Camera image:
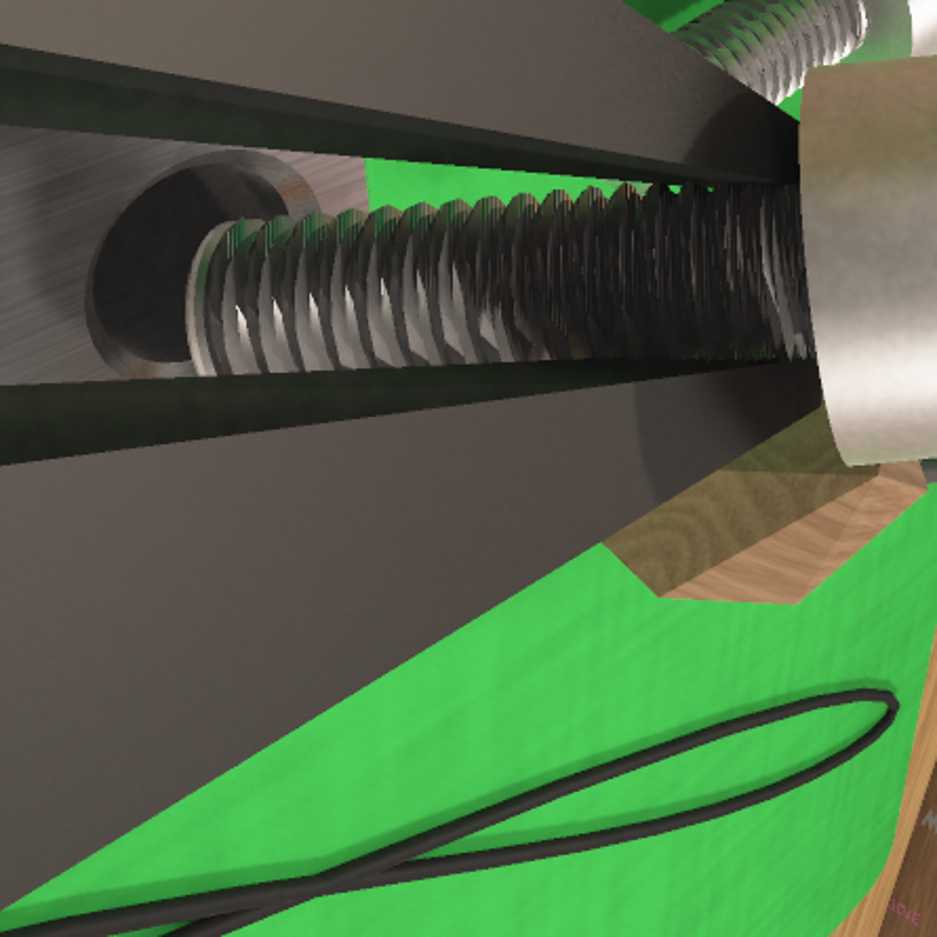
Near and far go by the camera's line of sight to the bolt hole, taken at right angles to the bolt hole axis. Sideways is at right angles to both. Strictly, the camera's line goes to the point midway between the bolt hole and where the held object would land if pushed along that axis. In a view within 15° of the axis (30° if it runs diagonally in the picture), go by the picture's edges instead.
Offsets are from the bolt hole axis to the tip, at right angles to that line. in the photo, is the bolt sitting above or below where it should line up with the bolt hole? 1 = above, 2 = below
2
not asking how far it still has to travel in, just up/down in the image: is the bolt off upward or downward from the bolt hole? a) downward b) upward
a
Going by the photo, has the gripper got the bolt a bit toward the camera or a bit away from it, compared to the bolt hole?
A bit toward the camera, 1 mm.
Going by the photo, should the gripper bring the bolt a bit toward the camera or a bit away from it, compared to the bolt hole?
A bit away from the camera, 1 mm.
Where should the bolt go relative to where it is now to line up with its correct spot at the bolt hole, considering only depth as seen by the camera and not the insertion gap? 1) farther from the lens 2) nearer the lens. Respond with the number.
1
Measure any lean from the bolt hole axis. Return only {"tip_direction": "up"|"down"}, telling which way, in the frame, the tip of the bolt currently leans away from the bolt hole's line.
{"tip_direction": "down"}
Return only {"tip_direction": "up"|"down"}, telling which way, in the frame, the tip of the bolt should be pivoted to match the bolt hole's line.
{"tip_direction": "up"}
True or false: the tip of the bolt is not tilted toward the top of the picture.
True
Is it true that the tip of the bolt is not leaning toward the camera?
No
